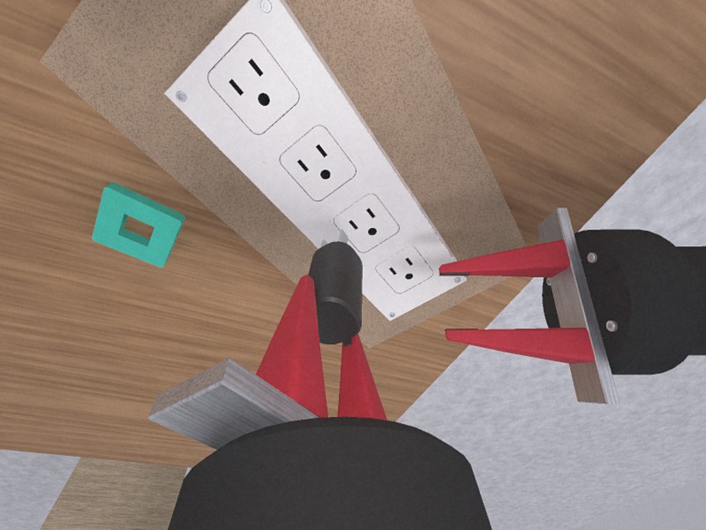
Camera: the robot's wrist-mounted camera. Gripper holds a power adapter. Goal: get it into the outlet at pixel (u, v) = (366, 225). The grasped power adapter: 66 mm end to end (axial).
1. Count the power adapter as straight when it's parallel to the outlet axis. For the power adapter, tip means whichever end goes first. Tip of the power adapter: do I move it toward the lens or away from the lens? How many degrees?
Toward the lens, 4°
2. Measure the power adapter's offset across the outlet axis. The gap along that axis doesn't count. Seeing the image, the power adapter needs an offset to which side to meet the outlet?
The right
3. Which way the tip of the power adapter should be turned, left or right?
It should be turned to the left.
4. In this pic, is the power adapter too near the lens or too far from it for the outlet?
Too far
